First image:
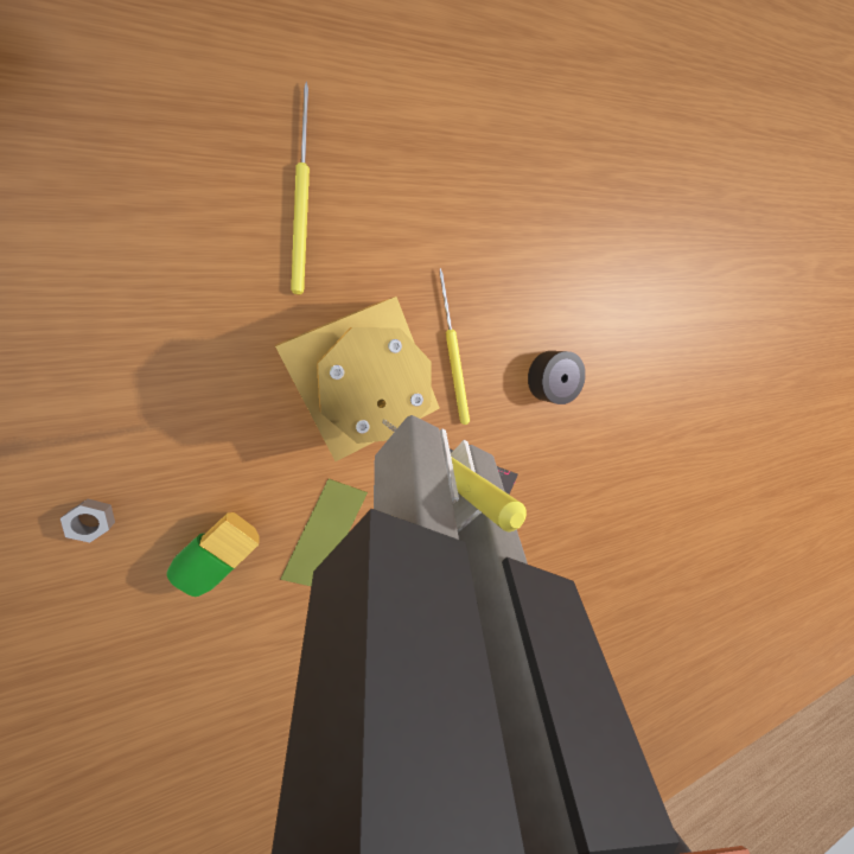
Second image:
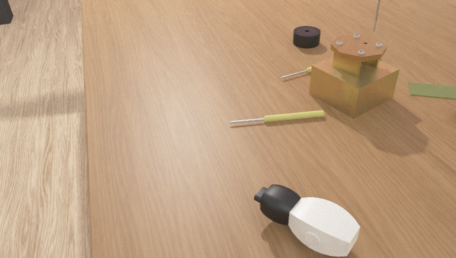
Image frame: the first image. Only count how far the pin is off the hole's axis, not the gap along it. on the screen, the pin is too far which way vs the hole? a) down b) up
a
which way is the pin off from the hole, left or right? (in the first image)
left
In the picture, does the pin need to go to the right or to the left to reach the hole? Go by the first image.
It needs to go to the right.
